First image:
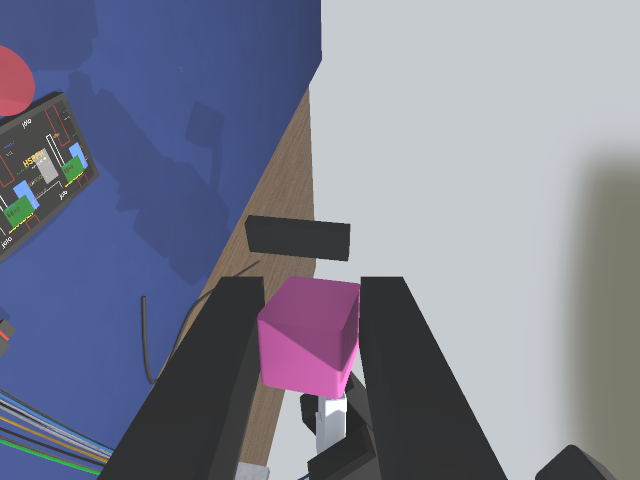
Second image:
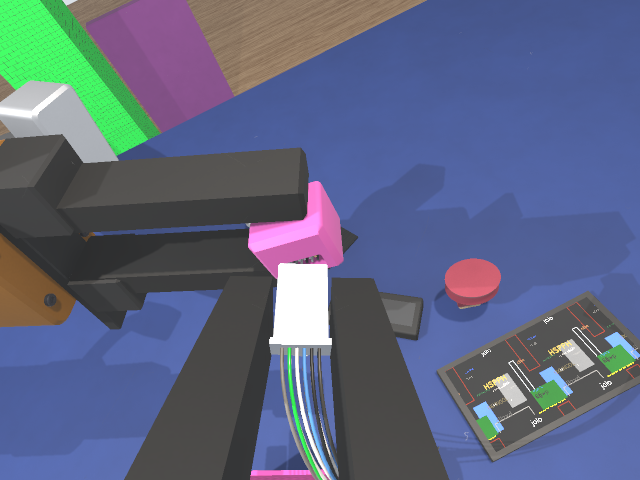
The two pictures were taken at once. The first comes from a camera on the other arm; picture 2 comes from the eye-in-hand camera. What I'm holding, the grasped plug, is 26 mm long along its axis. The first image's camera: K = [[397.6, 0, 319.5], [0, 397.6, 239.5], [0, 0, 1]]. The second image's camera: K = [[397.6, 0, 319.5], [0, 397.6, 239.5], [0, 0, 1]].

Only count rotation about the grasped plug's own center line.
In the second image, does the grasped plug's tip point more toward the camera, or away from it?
Away
